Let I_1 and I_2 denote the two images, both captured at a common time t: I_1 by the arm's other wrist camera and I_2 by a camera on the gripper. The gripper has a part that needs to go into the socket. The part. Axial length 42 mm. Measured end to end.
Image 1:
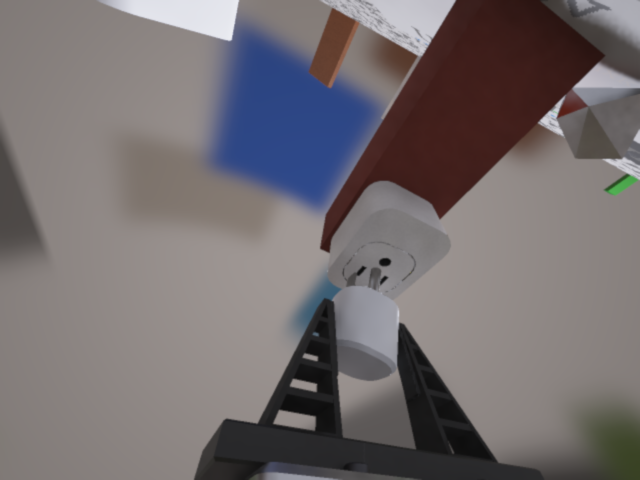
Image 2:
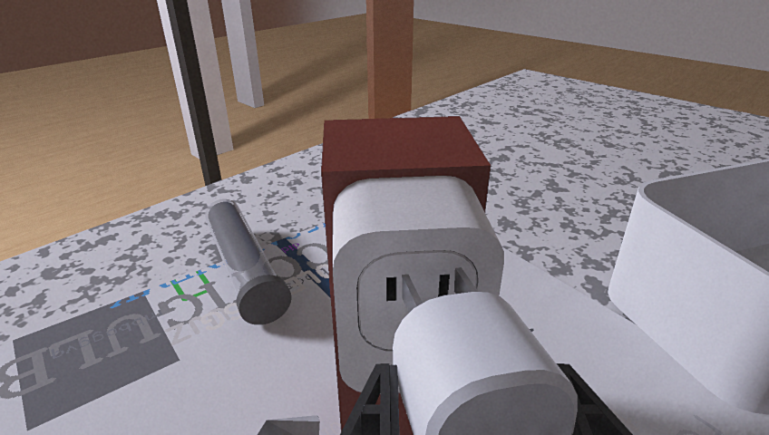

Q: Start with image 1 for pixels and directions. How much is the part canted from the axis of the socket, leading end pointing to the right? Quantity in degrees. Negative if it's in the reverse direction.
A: 10
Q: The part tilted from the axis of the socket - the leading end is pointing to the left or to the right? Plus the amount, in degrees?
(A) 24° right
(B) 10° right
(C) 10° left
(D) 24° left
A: B
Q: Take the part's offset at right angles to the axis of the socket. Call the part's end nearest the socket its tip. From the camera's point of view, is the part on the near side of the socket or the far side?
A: The far side.
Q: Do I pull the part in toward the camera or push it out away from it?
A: Pull it in toward the camera, 1.1 mm.
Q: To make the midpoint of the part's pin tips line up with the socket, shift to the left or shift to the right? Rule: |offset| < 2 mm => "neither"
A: right
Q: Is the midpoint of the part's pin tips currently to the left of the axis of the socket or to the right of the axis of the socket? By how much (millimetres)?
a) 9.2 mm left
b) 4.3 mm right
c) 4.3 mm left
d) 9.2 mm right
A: c
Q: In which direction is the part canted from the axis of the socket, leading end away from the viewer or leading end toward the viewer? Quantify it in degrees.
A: toward, 1°
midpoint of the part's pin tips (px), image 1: (369, 276)
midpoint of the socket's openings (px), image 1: (377, 269)
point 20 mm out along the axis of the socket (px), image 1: (381, 303)
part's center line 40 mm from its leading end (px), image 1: (355, 359)
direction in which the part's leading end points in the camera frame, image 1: [0.27, -0.64, 0.72]
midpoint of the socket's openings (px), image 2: (417, 304)
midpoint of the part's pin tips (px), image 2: (430, 300)
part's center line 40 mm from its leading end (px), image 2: (500, 432)
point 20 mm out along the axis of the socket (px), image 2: (430, 366)
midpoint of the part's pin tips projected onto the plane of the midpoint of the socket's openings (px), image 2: (428, 292)
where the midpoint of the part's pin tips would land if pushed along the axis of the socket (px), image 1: (368, 271)
